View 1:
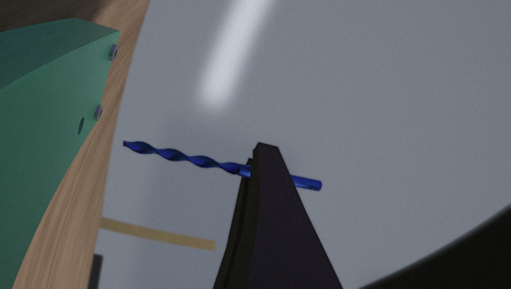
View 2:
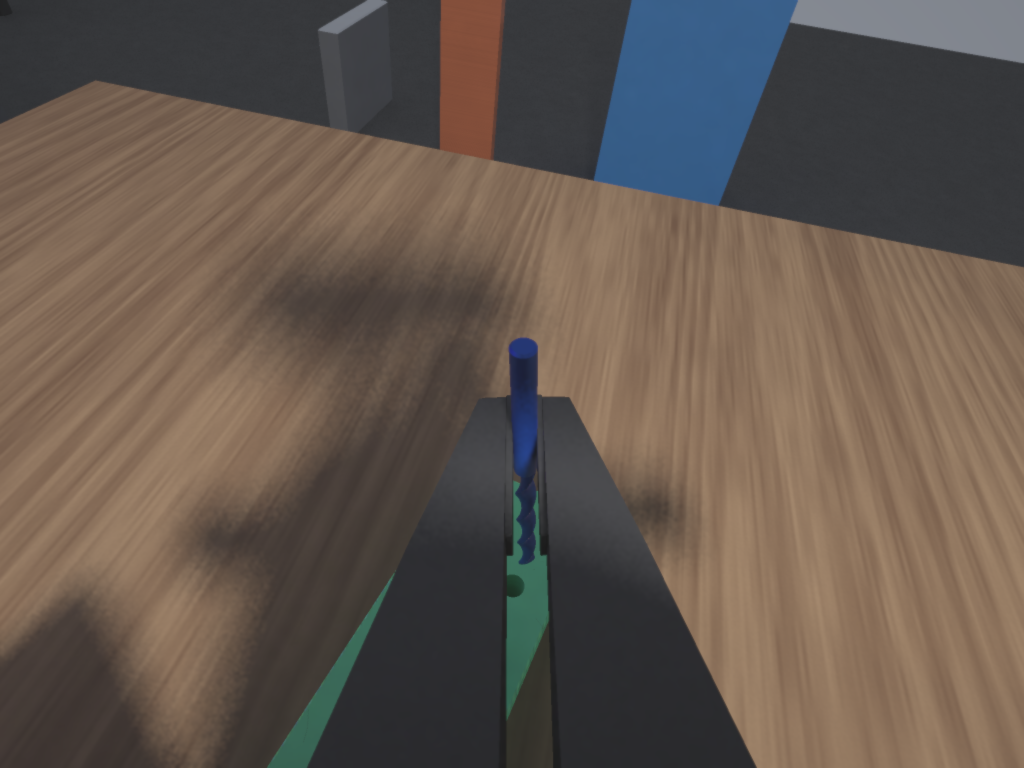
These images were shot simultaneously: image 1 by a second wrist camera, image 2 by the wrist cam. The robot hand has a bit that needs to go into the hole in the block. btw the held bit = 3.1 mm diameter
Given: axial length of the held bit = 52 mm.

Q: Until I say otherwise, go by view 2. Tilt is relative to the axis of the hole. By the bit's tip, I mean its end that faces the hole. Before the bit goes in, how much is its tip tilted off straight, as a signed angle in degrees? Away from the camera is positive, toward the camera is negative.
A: +4°
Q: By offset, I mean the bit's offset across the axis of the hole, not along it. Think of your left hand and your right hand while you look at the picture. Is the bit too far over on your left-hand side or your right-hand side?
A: It's too far over on the right-hand side.
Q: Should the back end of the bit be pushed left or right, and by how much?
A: Right, 6°
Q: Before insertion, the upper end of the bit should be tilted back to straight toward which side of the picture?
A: Right
